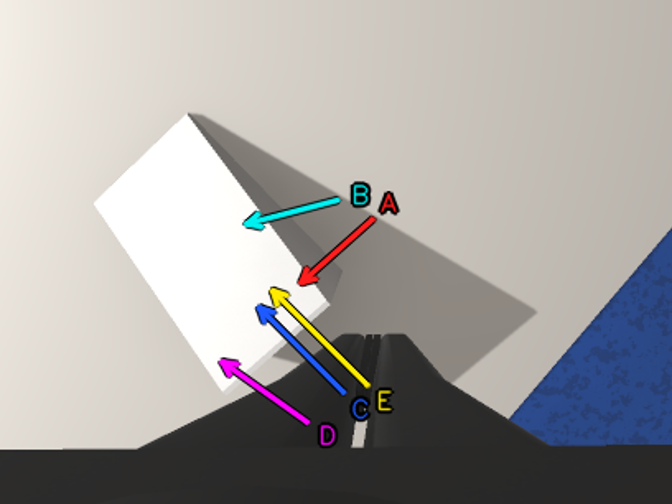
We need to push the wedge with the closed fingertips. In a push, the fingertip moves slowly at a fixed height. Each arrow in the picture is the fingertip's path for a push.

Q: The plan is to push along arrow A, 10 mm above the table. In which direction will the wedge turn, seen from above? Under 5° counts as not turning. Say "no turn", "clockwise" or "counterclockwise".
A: clockwise
